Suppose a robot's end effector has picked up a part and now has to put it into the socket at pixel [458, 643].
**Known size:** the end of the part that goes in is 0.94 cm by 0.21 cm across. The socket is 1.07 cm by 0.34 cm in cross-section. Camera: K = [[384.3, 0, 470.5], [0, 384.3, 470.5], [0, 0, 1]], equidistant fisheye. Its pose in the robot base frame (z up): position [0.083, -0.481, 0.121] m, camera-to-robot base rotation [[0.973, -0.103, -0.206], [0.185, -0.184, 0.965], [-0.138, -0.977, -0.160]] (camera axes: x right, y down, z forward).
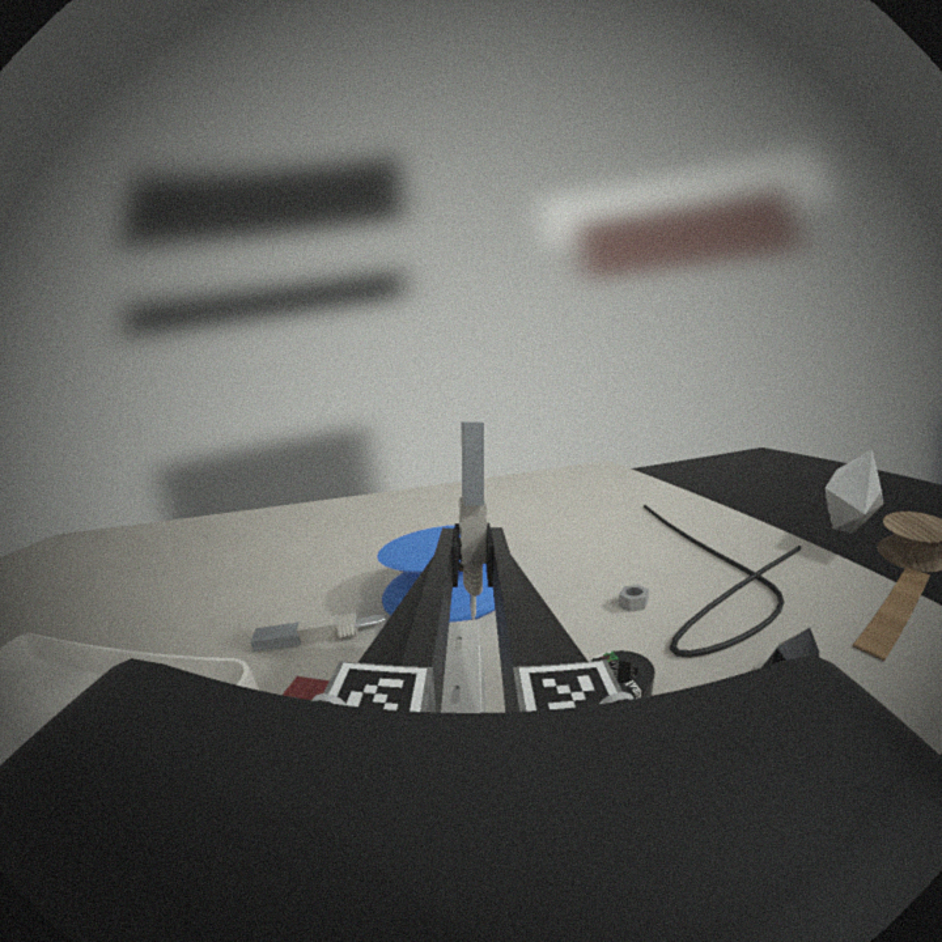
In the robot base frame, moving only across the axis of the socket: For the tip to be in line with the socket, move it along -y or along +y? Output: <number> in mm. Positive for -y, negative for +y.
+4.0
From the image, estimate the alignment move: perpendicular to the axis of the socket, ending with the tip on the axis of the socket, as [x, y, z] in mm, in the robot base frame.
[-7.7, -4.0, 0.0]
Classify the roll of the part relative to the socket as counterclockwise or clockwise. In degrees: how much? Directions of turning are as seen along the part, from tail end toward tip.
Counterclockwise, 6°
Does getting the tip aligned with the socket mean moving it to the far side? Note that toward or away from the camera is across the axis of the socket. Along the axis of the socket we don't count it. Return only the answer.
No
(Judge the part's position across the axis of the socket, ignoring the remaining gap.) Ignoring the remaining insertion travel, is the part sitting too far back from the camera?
Yes.
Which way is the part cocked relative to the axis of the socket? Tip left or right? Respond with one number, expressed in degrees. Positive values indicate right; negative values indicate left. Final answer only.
-8
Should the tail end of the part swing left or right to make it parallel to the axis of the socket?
Left
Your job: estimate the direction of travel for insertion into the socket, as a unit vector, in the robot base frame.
[0.00, 0.00, -1.00]
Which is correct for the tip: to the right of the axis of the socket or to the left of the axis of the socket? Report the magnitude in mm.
Right, 8.5 mm
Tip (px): (472, 618)
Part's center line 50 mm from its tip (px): (472, 511)
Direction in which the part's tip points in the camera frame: [0.01, 0.99, 0.16]
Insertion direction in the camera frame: [0.14, 0.98, 0.16]
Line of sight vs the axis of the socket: 56°
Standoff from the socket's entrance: 11.1 mm
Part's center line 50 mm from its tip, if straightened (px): (456, 512)
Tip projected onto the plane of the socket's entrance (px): (476, 638)
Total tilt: 8°
